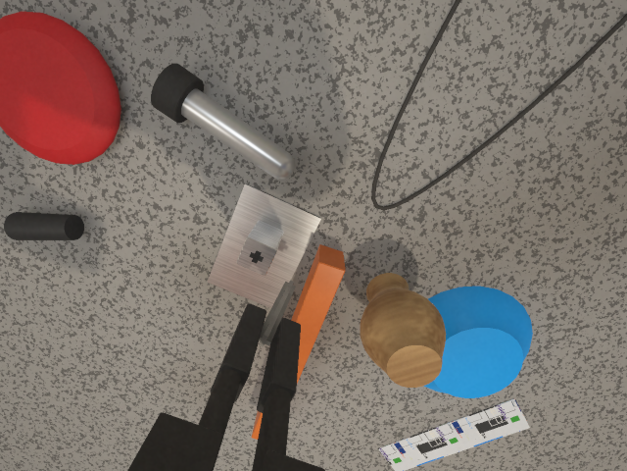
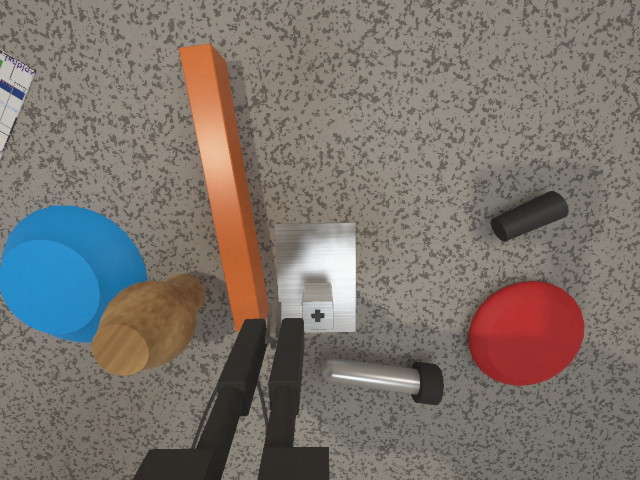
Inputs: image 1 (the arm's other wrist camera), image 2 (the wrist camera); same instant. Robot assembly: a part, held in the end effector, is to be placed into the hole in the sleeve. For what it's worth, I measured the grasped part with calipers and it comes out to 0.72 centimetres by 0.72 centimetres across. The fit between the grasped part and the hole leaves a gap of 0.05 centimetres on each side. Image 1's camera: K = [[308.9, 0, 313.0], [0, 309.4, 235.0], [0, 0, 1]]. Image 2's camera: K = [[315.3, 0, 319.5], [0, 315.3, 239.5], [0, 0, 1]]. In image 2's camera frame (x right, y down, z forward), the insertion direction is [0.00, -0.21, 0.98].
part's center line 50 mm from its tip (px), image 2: (273, 340)
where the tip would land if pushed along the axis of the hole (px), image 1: (290, 284)
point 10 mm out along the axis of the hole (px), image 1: (252, 264)
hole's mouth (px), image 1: (256, 257)
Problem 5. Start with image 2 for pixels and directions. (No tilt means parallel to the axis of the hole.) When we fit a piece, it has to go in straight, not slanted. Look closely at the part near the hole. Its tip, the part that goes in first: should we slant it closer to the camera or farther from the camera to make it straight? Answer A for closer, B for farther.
A
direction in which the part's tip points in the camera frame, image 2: [-0.11, -0.13, 0.98]
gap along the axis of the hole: 0.07 cm
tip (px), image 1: (289, 285)
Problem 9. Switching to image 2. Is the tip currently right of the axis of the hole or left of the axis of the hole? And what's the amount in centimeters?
left, 2.69 cm
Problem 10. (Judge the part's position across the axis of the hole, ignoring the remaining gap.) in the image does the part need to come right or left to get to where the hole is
right
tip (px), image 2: (275, 304)
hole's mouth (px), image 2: (317, 315)
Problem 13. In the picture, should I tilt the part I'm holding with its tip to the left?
No
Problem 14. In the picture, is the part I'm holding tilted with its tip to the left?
Yes
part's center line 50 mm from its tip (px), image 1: (263, 340)
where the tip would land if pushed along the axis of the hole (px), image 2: (275, 303)
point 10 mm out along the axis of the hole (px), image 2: (317, 323)
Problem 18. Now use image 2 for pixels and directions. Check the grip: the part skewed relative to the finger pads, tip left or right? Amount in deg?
left, 7°
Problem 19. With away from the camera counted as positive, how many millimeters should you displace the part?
3.1 mm
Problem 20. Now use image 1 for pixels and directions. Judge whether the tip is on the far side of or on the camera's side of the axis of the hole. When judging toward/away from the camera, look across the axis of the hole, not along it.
far side
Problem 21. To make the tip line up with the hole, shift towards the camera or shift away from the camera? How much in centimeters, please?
towards, 1.09 cm
